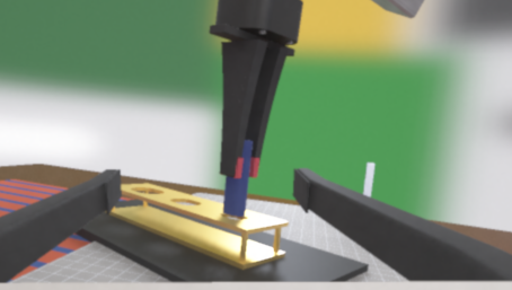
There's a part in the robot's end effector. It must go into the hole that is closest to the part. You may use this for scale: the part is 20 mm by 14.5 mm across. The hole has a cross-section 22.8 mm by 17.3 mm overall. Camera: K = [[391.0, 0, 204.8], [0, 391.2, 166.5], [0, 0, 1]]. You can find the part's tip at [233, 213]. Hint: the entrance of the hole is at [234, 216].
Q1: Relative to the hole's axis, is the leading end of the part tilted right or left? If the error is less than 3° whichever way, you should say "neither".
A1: neither
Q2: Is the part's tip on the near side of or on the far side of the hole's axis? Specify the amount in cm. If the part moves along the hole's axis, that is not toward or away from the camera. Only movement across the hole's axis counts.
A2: Can't tell exactly from this view: probably between 0.80 cm to the near side and 1.00 cm to the far side. A closer look or another angle would help.
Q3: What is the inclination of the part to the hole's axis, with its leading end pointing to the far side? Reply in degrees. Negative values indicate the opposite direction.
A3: 0
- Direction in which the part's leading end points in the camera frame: [-0.09, 0.99, 0.10]
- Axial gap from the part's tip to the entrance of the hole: 0.18 cm
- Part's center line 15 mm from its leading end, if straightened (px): [235, 195]
